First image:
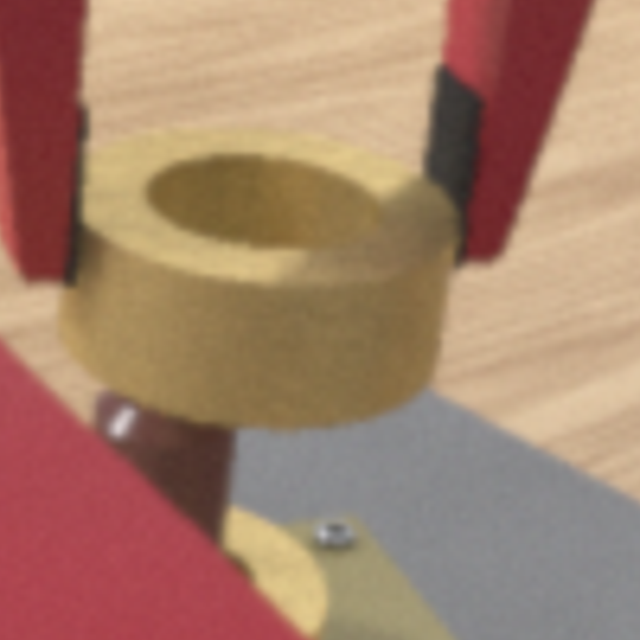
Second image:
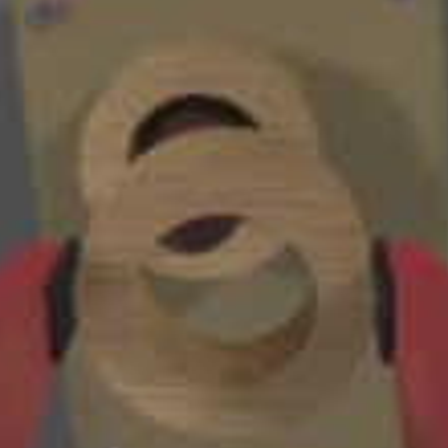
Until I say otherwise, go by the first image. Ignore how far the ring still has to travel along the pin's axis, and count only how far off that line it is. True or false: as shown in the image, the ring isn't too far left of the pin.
True
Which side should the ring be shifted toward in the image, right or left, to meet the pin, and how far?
Left, 7.3 mm
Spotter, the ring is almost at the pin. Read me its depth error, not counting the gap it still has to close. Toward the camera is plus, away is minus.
+2.7 mm
